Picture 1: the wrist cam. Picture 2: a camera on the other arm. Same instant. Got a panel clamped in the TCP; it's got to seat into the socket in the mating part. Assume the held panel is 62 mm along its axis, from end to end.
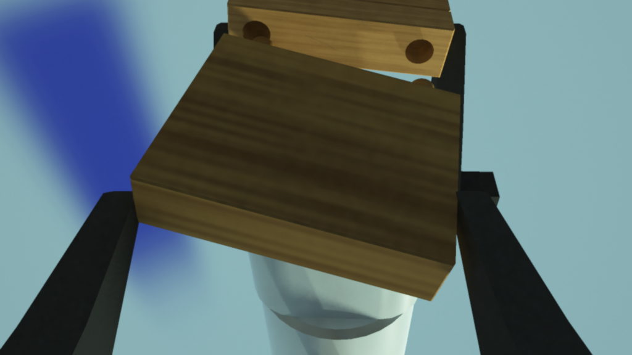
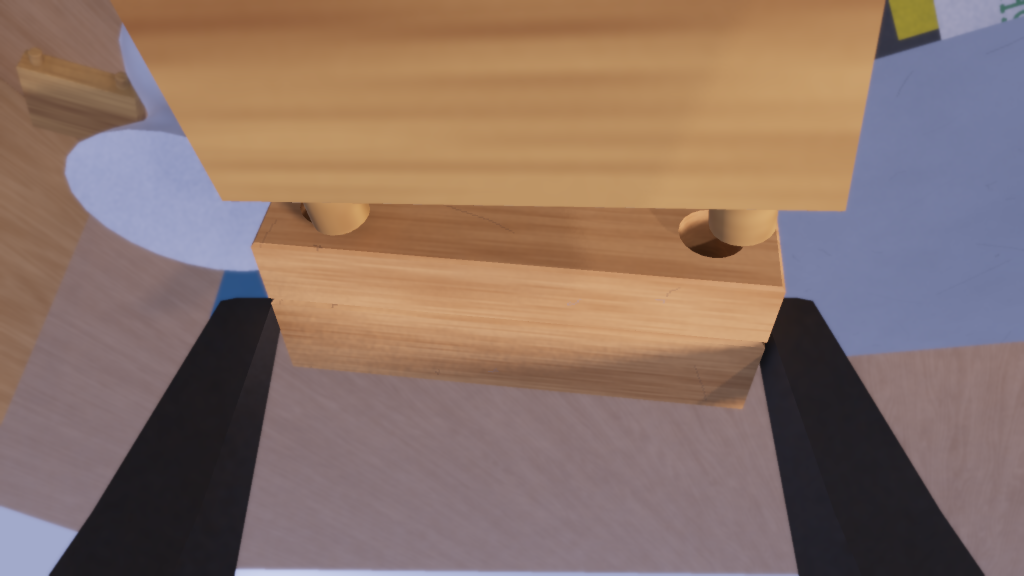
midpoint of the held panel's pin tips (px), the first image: [342, 66]
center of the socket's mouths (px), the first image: [338, 42]
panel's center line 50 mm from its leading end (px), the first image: [300, 199]
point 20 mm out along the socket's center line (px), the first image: [335, 86]
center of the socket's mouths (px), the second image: [519, 218]
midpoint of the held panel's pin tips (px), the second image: [531, 222]
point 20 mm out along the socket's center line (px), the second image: [519, 72]
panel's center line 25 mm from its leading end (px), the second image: [490, 15]
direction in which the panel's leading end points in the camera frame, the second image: [0.15, 0.65, 0.74]
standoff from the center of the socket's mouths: 4.2 mm
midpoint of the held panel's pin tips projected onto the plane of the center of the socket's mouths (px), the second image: [530, 248]
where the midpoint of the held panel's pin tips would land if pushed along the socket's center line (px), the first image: [342, 58]
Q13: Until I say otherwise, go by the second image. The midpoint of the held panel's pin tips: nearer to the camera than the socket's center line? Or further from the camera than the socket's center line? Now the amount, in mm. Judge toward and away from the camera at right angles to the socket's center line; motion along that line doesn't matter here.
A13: nearer, 4.9 mm
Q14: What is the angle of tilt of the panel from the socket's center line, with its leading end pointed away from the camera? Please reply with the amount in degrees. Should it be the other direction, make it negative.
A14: -1.1
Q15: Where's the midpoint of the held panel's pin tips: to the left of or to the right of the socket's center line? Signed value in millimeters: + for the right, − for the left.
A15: 1.3
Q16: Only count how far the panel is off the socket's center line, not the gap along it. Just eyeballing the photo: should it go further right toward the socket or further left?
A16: It should go further left.
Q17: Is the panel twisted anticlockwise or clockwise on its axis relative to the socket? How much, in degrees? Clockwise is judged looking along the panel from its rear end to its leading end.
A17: clockwise, 4.0°
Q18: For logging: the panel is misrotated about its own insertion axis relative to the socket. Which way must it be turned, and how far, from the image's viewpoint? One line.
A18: counterclockwise 4.0 degrees
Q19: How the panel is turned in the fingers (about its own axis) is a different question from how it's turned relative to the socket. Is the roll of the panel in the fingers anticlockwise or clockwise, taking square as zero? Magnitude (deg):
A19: clockwise, 7.7°
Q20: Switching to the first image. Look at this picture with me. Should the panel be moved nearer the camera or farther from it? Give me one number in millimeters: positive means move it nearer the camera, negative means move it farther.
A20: +4.9 mm
